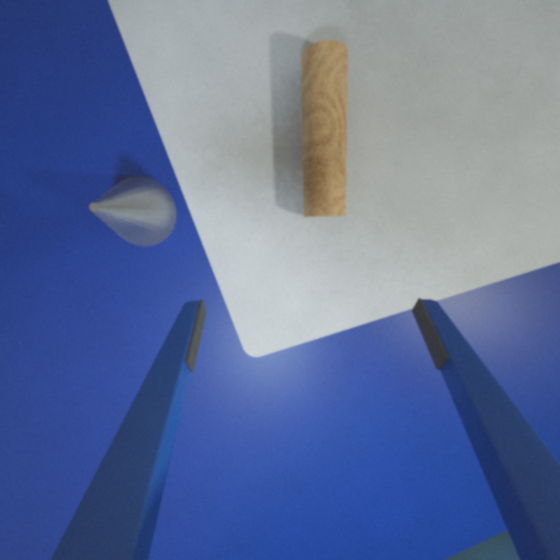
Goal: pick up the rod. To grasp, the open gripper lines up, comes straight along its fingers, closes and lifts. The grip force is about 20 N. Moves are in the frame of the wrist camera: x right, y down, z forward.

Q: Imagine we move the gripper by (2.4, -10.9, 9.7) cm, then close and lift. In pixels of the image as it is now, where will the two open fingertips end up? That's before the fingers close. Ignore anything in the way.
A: (266, 161) and (386, 161)

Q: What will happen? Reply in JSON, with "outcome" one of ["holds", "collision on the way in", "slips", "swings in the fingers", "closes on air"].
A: {"outcome": "holds"}

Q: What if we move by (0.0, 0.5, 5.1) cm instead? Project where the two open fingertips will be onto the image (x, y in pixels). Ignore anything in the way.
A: (226, 306) and (376, 305)

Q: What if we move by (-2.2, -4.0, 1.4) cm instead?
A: (171, 225) and (359, 224)

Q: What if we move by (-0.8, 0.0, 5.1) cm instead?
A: (213, 298) and (364, 297)

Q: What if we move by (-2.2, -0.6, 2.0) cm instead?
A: (174, 291) and (355, 290)
